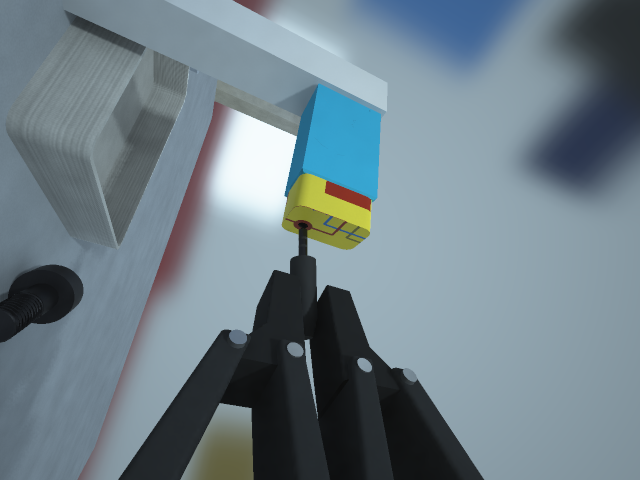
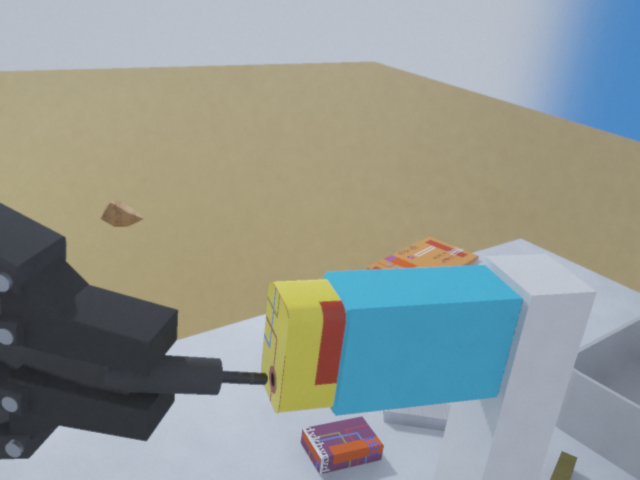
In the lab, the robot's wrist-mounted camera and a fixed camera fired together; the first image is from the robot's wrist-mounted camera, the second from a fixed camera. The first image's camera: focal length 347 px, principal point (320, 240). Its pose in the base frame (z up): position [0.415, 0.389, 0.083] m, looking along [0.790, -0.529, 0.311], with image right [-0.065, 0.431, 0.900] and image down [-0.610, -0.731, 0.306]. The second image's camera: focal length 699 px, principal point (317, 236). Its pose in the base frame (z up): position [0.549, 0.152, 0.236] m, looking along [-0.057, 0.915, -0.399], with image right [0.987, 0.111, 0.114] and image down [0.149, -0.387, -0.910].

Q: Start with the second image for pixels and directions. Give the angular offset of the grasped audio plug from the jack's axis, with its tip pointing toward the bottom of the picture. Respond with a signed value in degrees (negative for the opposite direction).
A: 8

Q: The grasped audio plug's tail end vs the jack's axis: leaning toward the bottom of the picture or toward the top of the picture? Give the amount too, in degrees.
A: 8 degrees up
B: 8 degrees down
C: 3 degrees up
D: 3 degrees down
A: A

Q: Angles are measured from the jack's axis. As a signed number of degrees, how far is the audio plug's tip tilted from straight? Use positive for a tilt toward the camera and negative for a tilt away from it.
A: -4°

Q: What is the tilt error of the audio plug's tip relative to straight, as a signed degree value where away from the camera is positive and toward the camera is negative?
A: +4°
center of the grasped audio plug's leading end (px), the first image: (303, 229)
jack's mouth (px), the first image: (302, 225)
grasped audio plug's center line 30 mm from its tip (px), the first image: (303, 300)
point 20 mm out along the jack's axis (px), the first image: (295, 269)
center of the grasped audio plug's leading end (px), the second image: (266, 379)
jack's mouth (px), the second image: (272, 379)
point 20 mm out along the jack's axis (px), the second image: (201, 386)
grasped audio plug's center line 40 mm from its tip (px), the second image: (120, 371)
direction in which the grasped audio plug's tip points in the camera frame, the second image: [0.92, 0.12, 0.37]
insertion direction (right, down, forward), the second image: [0.95, -0.02, 0.33]
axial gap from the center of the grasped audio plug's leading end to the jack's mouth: 1.8 mm
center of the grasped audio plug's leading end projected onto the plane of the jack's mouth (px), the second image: (272, 378)
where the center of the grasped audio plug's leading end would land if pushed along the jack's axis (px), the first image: (303, 225)
